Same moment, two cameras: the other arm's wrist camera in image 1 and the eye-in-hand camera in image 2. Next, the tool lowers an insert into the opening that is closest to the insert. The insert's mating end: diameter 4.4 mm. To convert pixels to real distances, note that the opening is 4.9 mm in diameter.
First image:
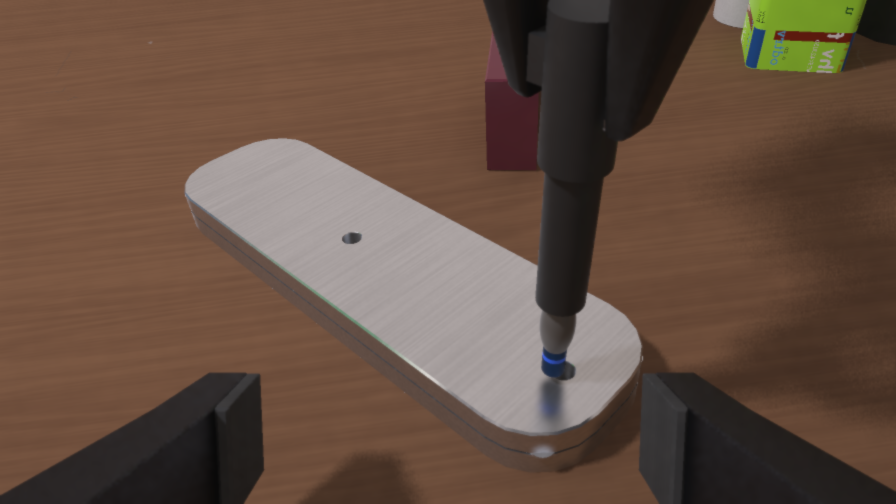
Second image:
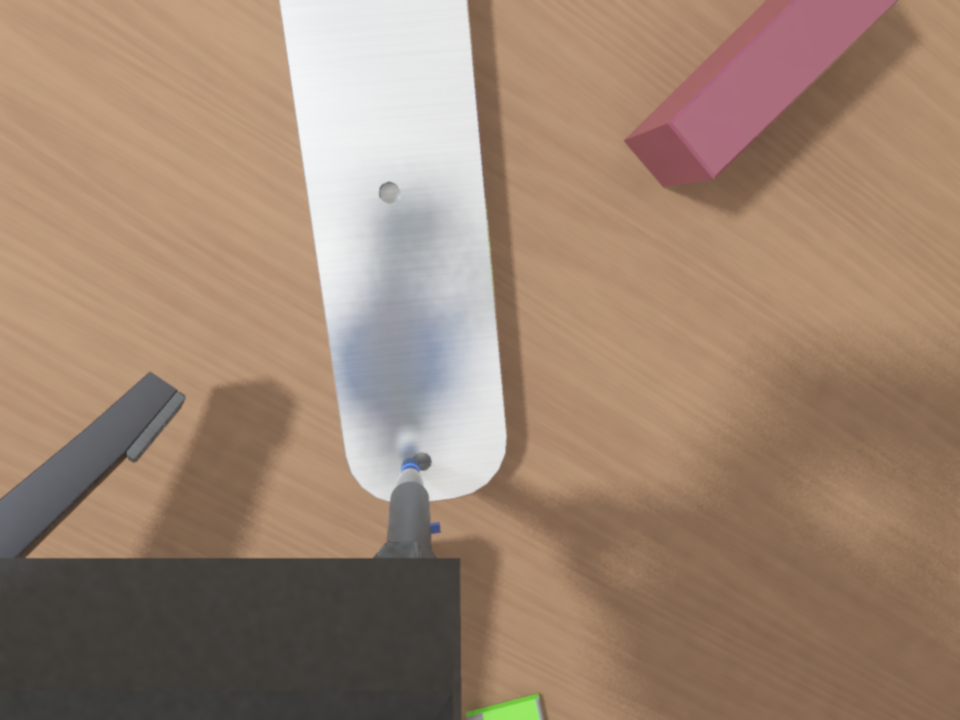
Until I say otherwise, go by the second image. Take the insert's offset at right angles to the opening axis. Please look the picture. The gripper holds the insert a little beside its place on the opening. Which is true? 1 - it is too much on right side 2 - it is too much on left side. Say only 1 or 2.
2
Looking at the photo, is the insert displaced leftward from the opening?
Yes
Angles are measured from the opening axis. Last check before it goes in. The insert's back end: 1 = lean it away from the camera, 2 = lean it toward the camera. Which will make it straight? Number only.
2
